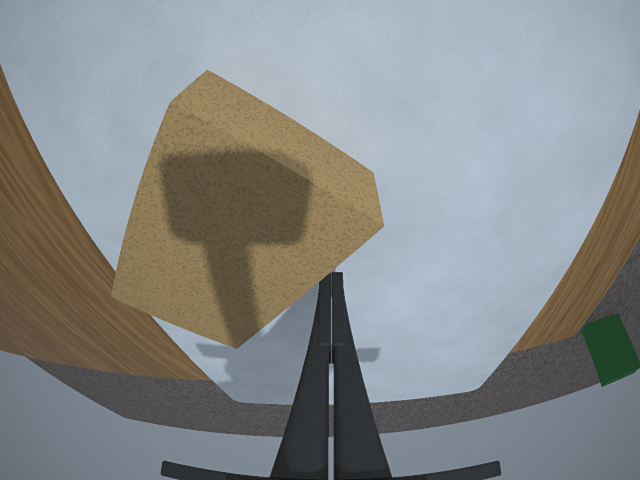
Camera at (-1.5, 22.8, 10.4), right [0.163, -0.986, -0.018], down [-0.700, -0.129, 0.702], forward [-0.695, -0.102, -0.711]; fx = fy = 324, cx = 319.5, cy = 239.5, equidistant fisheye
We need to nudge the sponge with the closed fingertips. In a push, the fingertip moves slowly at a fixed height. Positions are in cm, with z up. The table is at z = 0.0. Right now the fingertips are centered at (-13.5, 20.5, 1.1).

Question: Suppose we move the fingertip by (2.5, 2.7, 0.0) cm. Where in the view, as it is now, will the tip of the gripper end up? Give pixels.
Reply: (277, 240)

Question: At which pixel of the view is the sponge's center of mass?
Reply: (219, 242)

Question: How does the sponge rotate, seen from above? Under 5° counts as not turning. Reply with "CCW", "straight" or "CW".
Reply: CCW

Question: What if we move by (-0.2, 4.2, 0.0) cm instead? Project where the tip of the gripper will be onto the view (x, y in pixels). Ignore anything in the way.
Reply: (242, 276)

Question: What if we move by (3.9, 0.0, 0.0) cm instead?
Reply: (350, 222)

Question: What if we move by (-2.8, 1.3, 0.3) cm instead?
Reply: (297, 317)

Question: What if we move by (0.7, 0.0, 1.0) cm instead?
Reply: (334, 291)

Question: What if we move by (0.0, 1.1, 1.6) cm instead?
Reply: (306, 310)
